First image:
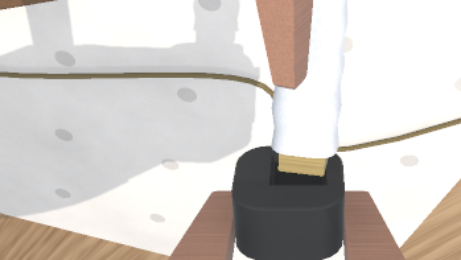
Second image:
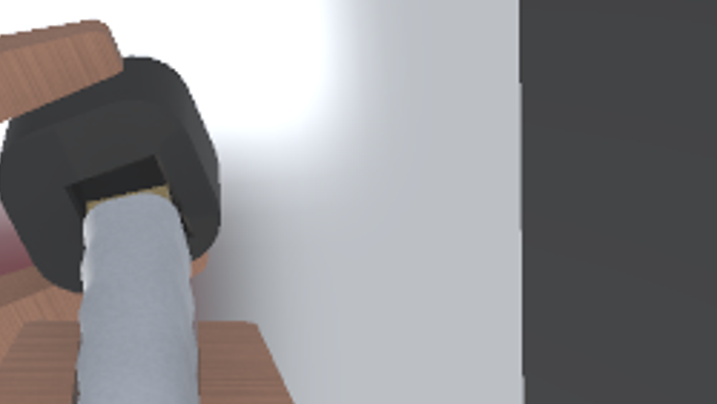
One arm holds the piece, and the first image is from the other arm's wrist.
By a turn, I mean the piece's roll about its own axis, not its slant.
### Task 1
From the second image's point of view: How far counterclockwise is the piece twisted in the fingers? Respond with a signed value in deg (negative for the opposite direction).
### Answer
13.0
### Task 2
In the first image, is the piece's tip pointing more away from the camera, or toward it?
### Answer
Away
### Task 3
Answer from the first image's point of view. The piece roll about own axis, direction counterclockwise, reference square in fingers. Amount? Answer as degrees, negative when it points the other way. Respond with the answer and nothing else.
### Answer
13.0
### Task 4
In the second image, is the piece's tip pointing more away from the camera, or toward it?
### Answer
Away
